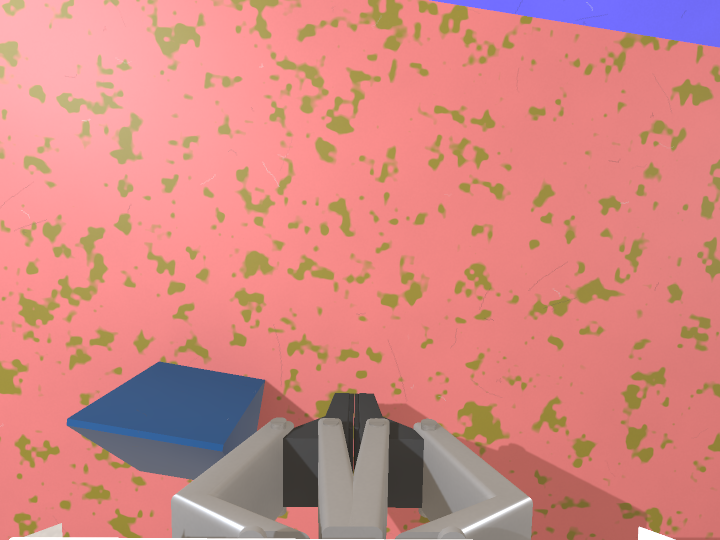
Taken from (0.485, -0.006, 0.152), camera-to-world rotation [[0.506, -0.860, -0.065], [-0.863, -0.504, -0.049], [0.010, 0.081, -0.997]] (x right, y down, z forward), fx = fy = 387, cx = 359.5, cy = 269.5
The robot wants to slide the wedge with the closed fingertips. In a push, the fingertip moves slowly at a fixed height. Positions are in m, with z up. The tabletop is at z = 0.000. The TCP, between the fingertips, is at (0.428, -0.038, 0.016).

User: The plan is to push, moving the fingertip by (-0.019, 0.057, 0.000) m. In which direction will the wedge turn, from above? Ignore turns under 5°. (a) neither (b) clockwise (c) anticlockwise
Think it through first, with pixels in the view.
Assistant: The push goes from (353, 420) to (189, 387).
In the view, it goes mostly left.
The center of mass is at (188, 428).
The push's line passes above the center of mass.
Pushing left, above the center of mass, turns it counterclockwise.
Answer: c

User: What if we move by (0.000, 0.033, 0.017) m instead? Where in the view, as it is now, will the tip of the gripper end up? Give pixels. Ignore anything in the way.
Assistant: (264, 395)

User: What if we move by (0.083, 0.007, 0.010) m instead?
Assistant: (465, 208)
